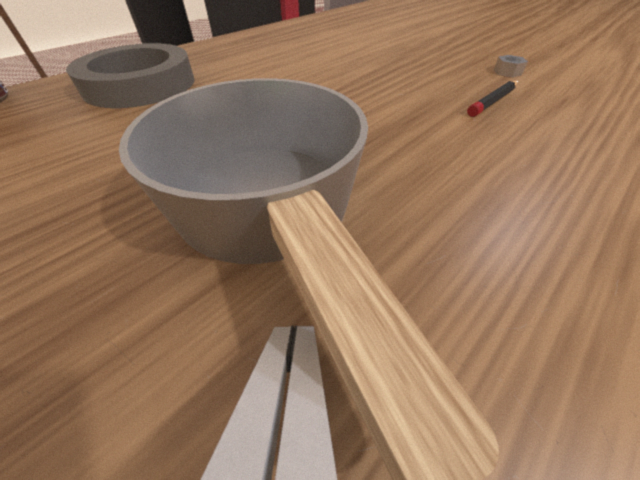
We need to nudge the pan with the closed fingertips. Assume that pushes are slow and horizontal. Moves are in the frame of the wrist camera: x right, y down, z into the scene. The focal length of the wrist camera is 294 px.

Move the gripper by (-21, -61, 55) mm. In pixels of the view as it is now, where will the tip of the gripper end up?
(267, 198)

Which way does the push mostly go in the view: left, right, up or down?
up

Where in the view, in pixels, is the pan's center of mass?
(262, 179)

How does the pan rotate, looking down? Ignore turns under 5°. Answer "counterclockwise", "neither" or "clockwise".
neither

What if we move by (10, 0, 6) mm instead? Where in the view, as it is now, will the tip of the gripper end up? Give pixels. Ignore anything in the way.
(320, 328)

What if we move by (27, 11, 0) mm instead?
(362, 359)
